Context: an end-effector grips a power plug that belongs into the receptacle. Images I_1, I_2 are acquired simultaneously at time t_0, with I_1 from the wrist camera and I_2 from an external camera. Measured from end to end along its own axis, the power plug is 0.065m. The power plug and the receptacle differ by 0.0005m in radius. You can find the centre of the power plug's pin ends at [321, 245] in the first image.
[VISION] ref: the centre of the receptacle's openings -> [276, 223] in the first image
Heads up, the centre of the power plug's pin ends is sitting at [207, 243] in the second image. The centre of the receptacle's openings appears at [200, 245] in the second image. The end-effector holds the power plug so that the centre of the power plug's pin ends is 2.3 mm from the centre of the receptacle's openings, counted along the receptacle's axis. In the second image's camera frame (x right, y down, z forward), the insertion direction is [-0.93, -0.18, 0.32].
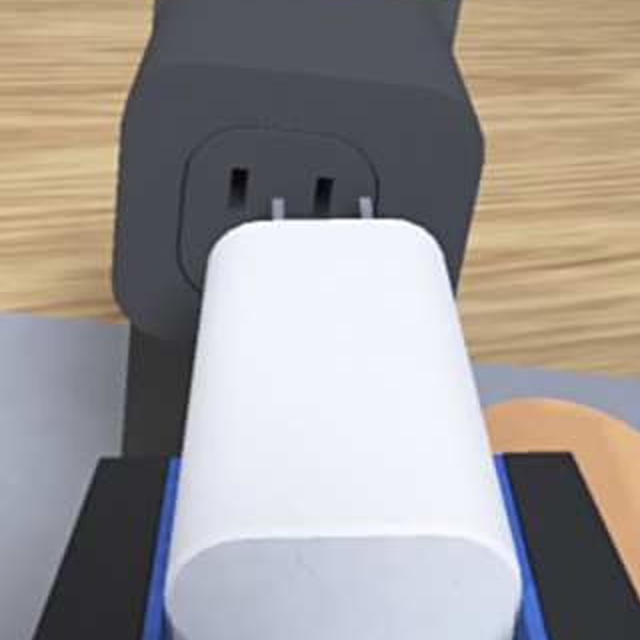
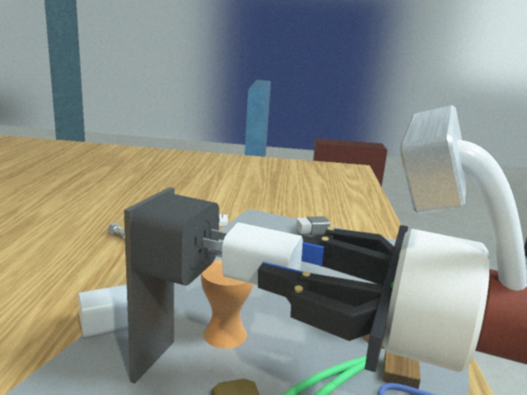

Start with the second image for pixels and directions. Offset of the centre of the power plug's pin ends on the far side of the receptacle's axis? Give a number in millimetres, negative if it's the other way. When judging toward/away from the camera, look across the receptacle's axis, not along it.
+7
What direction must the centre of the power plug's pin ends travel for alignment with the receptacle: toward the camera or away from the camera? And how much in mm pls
7 mm toward
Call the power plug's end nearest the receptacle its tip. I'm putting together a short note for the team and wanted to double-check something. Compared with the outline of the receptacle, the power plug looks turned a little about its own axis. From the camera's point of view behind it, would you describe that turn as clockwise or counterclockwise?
Counterclockwise
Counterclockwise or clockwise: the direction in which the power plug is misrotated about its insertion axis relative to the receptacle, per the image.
counterclockwise
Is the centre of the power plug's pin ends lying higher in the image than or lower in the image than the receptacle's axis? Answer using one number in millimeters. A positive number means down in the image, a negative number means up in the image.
-2
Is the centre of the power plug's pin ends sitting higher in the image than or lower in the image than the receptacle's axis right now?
Higher
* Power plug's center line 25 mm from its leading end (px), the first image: [327, 359]
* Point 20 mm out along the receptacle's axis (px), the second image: [226, 251]
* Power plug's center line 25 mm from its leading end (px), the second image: [240, 251]
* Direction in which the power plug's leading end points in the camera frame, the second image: [-0.93, -0.18, 0.32]
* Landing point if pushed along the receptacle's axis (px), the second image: [204, 243]
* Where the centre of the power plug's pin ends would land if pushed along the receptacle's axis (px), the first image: [321, 236]
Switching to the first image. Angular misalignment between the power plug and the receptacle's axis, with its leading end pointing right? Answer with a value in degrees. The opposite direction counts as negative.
0
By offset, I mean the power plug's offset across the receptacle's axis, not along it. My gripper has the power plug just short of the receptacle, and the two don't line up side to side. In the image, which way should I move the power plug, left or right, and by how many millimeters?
Left, 7 mm
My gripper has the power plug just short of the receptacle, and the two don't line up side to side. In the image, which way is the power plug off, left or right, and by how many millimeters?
Right, 7 mm
